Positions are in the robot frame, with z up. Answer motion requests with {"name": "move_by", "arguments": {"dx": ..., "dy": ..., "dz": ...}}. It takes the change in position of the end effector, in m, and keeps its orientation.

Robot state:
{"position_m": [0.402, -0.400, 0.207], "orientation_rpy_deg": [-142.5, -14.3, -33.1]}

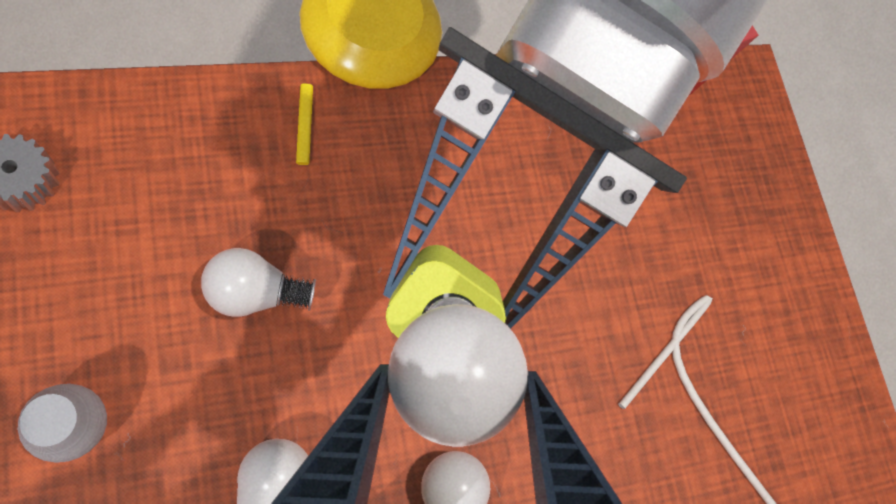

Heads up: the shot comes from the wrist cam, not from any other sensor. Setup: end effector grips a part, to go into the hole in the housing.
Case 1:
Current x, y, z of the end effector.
[0.402, -0.400, 0.207]
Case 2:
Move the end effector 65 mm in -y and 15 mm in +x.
{"name": "move_by", "arguments": {"dx": 0.015, "dy": -0.065, "dz": 0.000}}
